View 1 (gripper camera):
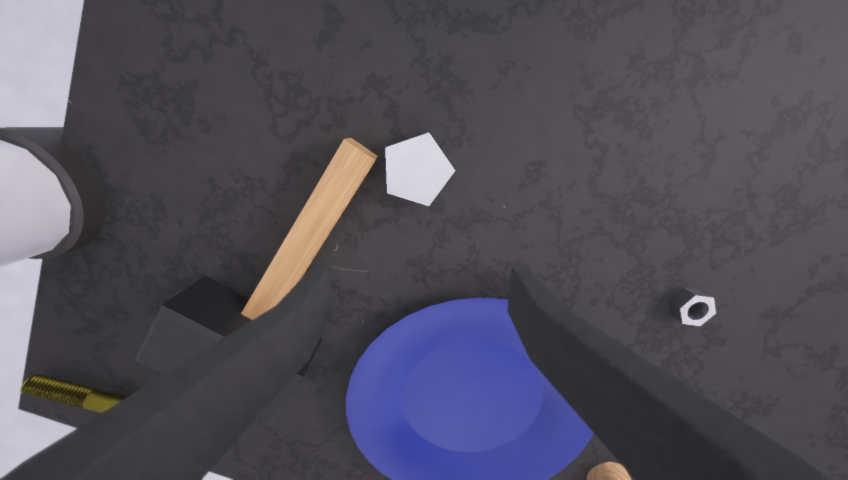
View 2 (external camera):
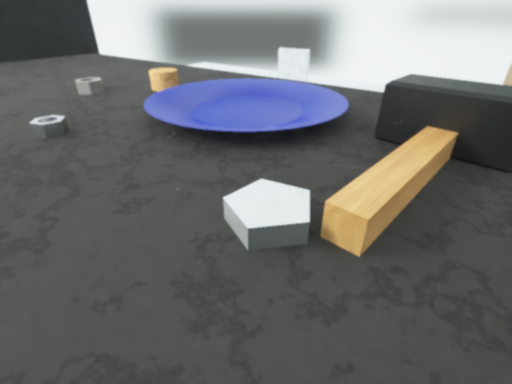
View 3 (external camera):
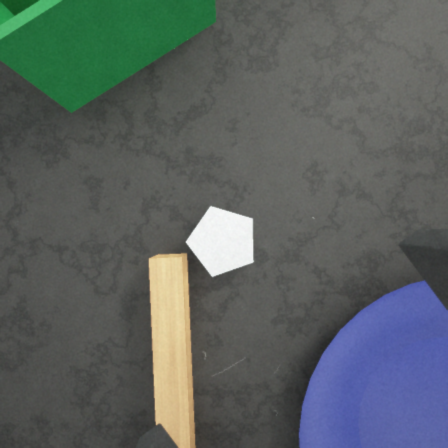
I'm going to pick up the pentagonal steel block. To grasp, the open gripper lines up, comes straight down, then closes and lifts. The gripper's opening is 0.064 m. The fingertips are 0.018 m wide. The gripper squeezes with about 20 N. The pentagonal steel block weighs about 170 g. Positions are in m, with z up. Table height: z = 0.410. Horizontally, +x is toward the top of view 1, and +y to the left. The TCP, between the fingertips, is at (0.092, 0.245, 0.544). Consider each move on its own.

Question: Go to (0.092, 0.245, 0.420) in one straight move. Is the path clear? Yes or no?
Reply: Yes

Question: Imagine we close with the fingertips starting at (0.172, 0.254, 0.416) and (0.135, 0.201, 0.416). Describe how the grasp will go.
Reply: The fingers miss it, and close on air.

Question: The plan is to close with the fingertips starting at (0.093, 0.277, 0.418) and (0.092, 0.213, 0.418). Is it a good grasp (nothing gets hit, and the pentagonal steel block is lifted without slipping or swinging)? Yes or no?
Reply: No

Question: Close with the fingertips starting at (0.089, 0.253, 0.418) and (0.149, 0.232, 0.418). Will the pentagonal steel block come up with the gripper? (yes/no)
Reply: yes

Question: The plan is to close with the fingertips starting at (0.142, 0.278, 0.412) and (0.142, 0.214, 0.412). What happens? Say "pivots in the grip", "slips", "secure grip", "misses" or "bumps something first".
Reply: bumps something first

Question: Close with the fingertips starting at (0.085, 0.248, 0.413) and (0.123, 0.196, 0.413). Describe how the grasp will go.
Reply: A finger catches its edge, and pushes it aside.
